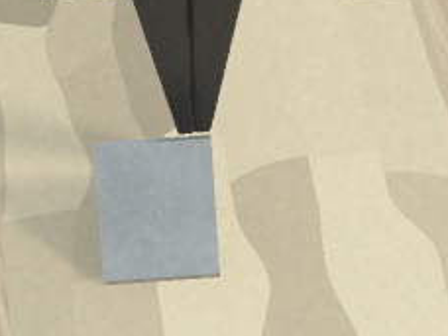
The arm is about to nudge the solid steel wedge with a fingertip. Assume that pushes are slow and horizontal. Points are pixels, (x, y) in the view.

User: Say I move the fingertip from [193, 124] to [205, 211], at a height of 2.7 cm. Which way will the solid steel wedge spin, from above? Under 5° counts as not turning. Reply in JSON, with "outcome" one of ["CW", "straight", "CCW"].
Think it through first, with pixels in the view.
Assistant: In the view, it goes mostly down.
The center of mass is at [156, 207]. Projected to the push's height, it's at [155, 191].
The push's line passes right of the center of mass.
Pushing down, right of the center of mass, turns it clockwise.
Answer: {"outcome": "CW"}
